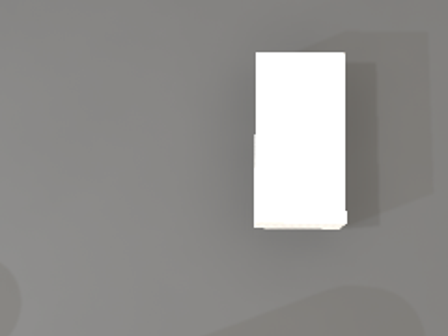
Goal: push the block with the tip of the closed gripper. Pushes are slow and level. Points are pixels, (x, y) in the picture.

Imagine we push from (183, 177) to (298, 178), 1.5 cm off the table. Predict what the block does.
It slides, and turns counterclockwise by about 25° (seen from above).

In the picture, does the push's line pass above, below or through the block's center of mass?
Below it

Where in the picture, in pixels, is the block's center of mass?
(298, 141)

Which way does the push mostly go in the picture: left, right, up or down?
right
